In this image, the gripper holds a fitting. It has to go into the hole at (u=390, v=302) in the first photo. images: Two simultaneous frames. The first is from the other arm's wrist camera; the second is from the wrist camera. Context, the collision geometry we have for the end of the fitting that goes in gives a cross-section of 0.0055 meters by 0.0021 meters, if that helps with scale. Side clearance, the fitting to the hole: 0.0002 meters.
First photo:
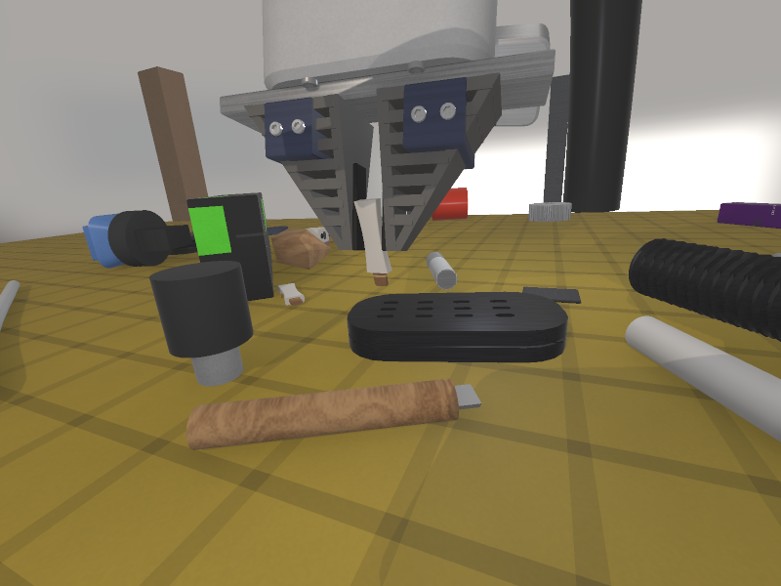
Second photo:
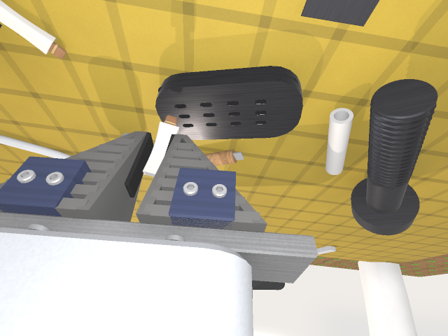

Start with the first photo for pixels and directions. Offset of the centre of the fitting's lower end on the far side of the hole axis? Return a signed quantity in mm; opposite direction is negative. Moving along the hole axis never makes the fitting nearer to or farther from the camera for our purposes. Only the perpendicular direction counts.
0.1
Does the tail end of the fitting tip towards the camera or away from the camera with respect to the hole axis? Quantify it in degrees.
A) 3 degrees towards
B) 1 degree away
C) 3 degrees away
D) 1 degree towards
A
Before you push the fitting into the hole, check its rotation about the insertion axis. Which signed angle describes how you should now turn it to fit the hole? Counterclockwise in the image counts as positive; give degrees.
+26°
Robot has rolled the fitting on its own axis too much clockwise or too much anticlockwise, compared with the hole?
clockwise
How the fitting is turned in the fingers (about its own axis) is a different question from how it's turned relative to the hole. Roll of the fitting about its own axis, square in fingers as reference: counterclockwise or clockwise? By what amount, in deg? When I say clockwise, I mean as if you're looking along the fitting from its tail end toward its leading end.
15 degrees clockwise
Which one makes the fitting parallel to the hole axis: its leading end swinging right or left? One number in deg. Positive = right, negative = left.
-6
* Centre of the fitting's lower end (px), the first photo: (381, 285)
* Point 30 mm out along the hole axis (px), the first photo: (385, 218)
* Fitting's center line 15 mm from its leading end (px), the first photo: (374, 244)
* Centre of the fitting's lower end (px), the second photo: (172, 117)
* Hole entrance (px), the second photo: (180, 106)
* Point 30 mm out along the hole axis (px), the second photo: (167, 158)
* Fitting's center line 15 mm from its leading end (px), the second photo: (163, 144)
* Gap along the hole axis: 6.7 mm
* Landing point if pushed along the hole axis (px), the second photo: (175, 107)
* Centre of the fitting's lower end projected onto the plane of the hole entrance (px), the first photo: (383, 303)
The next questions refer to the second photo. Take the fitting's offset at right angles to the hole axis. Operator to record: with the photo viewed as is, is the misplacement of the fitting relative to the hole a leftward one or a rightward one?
Leftward
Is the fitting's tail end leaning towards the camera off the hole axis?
No
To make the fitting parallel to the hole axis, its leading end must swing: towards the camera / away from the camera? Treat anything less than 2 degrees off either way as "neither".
Away
